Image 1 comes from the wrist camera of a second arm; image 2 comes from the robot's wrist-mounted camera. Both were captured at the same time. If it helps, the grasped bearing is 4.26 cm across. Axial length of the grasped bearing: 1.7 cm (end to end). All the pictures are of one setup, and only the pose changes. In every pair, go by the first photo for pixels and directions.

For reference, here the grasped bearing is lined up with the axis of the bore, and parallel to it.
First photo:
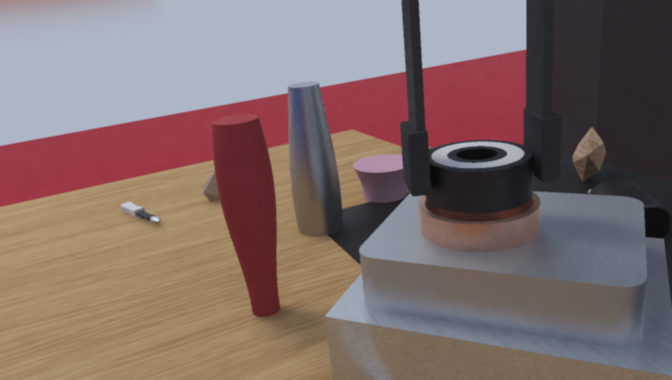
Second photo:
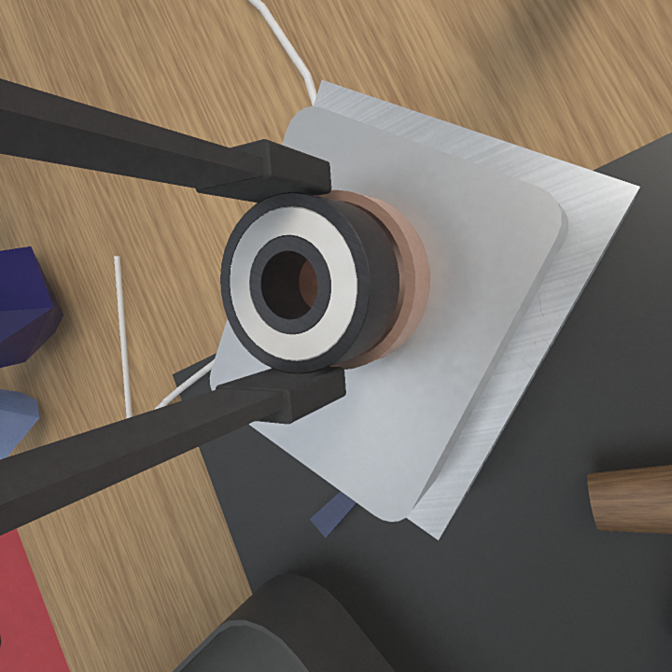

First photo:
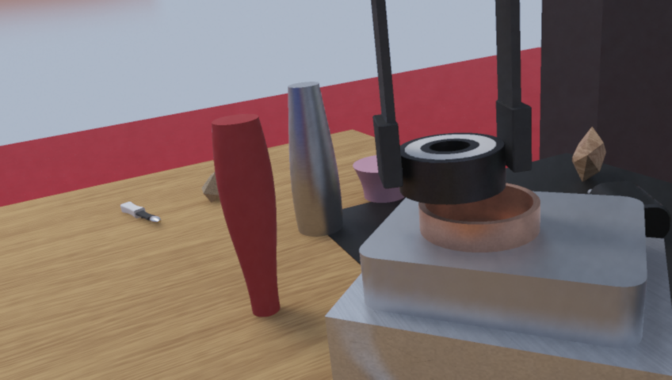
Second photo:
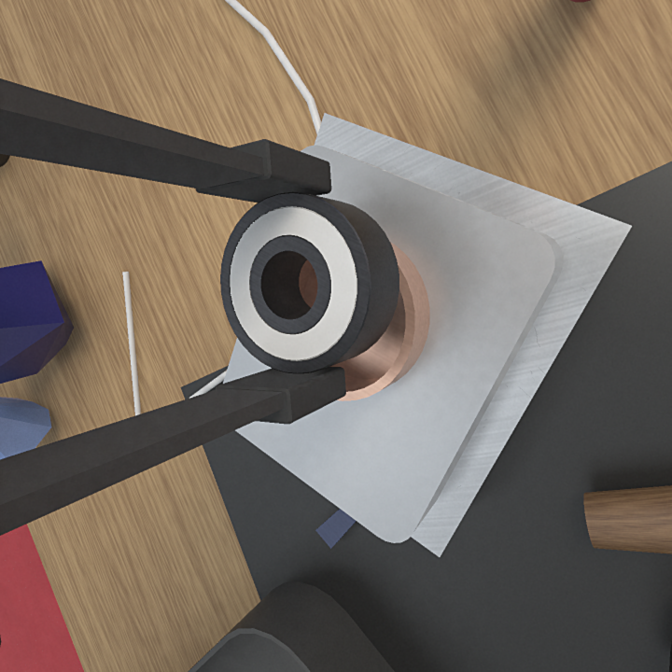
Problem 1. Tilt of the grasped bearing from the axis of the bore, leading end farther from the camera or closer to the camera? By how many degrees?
0 deg
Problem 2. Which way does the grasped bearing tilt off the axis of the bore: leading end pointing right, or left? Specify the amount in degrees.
1 deg right
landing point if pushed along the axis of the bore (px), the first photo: (452, 201)

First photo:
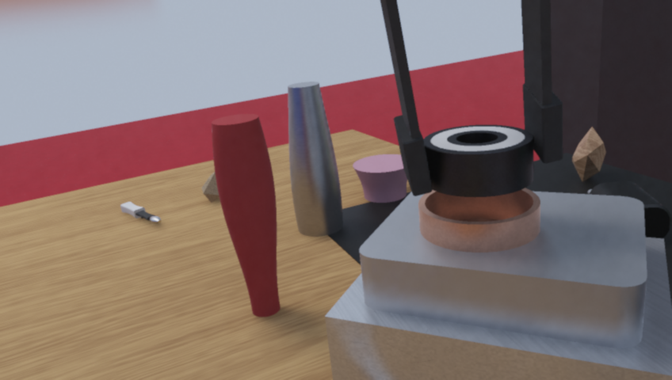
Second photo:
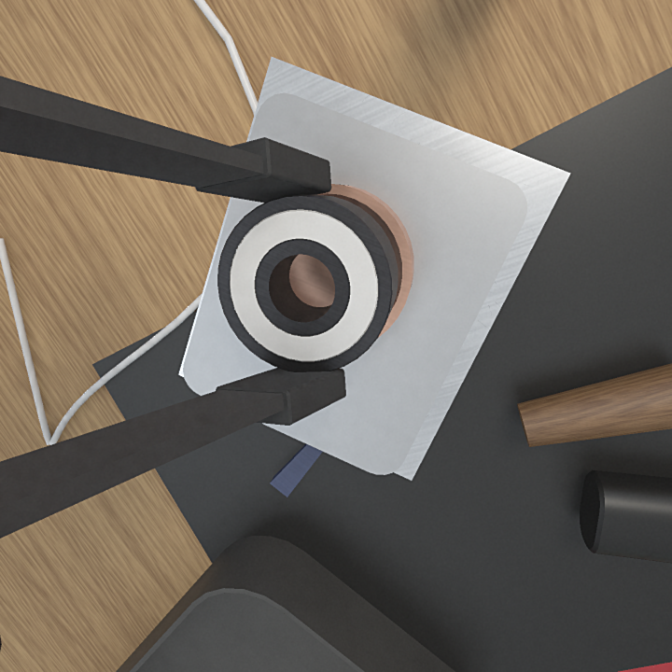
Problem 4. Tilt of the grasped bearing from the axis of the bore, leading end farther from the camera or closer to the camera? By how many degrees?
0 deg
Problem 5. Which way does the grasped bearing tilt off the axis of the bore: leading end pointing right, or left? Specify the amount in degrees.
0 deg
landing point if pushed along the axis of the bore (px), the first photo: (478, 201)
